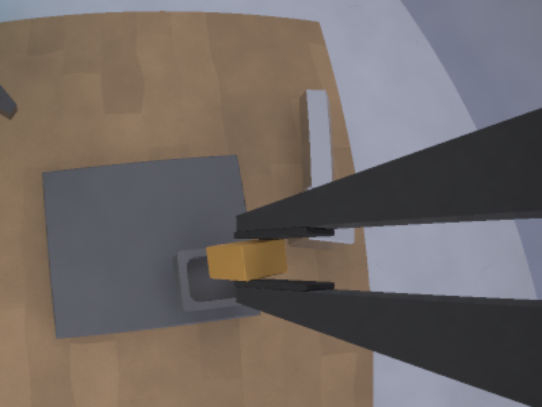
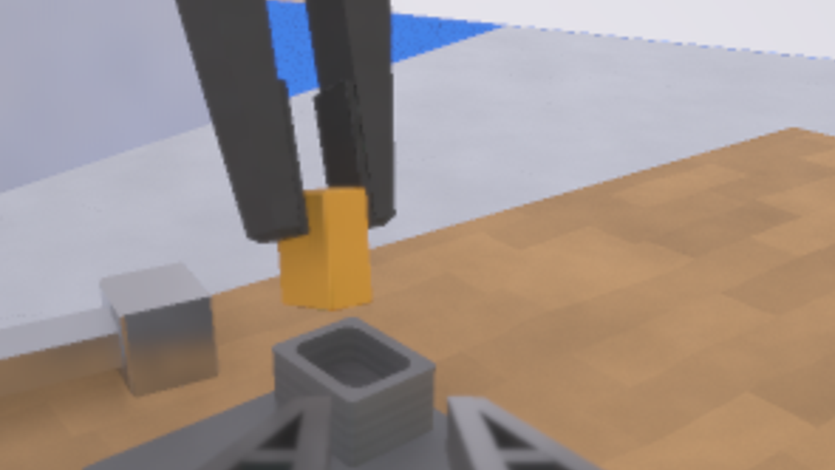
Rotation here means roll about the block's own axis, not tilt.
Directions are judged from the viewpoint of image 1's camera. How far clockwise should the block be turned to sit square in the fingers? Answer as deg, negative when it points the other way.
9
